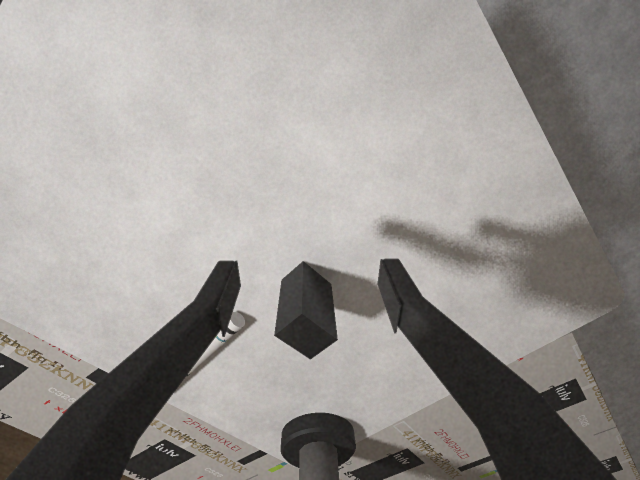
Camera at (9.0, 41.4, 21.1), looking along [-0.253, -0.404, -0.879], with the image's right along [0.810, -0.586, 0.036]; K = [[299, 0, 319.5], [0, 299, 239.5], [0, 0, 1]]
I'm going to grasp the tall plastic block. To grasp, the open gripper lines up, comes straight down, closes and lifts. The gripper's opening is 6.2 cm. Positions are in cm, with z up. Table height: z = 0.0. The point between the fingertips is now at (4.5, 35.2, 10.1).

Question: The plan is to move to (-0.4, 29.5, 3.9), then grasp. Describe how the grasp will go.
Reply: It's held firmly, and lifts cleanly.

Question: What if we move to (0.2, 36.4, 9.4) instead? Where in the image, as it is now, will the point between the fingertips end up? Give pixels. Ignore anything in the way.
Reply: (225, 291)

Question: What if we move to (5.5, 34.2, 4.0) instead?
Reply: (331, 220)
